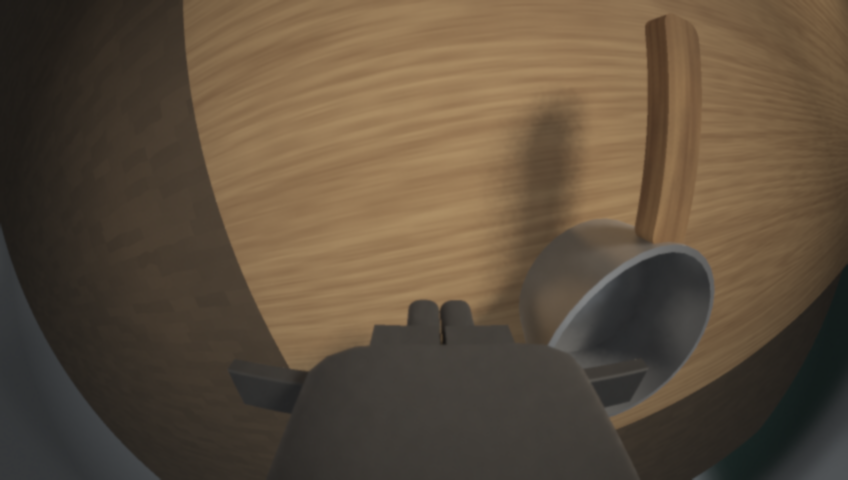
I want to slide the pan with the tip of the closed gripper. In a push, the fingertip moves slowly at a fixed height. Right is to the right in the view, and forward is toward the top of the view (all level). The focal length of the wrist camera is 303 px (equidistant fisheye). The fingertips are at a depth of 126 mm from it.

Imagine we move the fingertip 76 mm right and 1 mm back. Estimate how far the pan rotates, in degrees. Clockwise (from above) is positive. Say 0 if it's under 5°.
10

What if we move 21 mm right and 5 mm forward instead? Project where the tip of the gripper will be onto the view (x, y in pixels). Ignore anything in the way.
[488, 297]

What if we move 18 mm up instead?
[441, 334]
